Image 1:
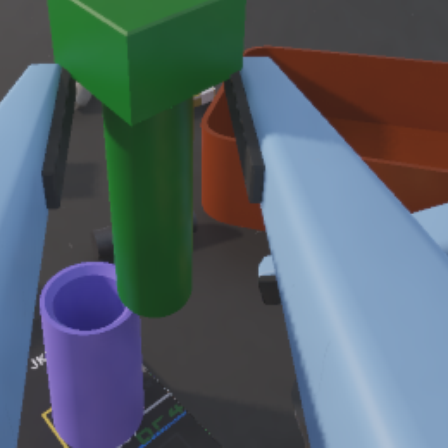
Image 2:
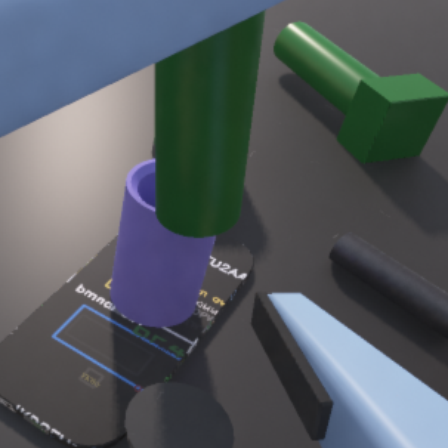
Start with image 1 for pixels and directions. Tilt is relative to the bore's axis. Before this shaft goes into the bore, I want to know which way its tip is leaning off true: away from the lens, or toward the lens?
Away from the lens
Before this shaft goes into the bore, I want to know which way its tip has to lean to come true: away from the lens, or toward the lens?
Toward the lens
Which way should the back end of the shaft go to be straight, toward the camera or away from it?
Away from the camera, by 10°.
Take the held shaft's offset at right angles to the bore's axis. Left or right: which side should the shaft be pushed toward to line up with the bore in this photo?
left
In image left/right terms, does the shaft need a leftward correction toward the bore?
Yes
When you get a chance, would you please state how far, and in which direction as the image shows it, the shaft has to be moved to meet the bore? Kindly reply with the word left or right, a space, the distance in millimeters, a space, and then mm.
left 17.7 mm
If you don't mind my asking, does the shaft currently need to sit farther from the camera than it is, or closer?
farther
